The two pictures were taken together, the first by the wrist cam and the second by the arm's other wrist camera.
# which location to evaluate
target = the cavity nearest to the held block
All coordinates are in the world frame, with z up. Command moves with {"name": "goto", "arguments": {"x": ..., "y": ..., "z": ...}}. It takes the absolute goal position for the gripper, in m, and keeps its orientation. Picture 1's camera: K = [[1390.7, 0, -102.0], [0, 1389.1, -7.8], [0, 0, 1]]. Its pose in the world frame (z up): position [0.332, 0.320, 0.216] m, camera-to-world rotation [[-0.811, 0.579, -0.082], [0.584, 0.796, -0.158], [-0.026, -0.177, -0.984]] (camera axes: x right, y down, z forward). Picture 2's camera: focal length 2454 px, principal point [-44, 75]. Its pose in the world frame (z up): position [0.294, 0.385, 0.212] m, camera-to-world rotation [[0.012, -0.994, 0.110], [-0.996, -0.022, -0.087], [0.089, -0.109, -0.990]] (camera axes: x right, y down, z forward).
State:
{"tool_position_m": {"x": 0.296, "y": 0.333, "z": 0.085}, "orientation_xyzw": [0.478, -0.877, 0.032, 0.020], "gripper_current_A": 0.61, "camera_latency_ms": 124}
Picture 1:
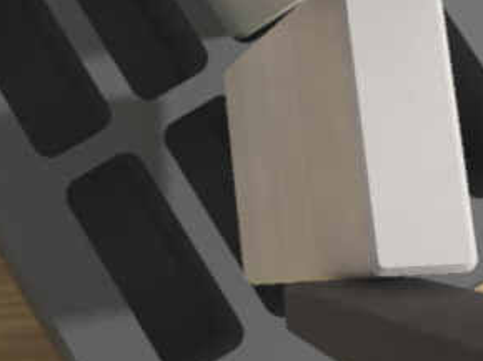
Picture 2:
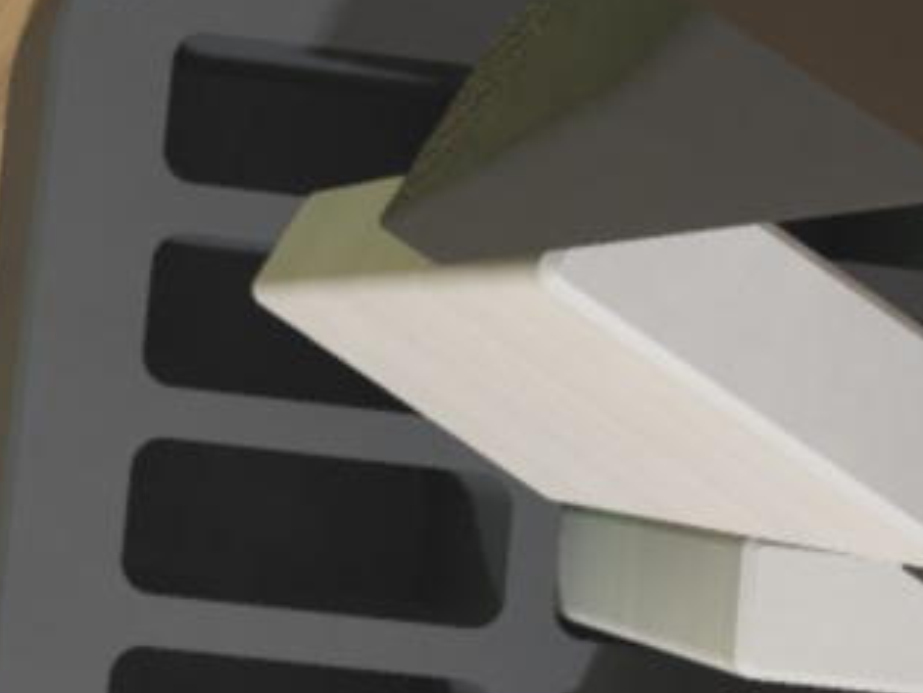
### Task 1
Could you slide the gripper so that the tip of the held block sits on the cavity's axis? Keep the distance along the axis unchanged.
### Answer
{"name": "goto", "arguments": {"x": 0.297, "y": 0.336, "z": 0.085}}

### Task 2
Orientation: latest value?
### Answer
[0.478, -0.877, 0.032, 0.020]
